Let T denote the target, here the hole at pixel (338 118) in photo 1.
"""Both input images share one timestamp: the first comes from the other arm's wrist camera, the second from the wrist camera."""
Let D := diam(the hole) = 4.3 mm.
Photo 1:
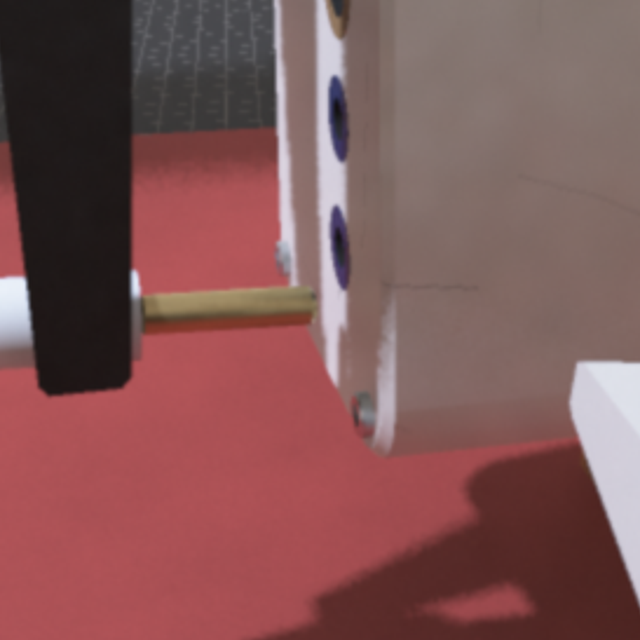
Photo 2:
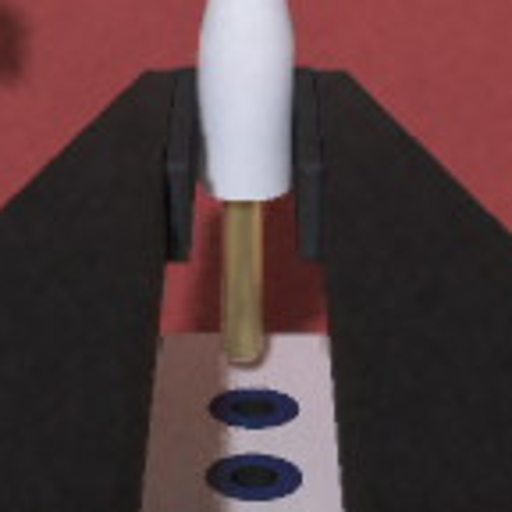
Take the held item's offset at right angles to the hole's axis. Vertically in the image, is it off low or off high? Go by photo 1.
Low
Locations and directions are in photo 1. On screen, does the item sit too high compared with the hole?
No
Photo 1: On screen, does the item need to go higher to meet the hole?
Yes
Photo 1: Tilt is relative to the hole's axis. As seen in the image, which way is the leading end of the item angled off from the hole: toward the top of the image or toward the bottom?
bottom
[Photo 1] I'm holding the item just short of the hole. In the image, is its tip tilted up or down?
Down
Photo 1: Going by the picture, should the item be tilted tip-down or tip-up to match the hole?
tip-up
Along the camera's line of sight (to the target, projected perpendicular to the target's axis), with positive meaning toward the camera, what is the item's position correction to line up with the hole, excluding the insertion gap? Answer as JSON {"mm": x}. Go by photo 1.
{"mm": 5.7}
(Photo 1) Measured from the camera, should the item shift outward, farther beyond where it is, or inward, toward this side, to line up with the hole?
Inward
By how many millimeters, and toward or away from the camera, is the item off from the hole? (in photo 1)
5.7 mm away from the camera.
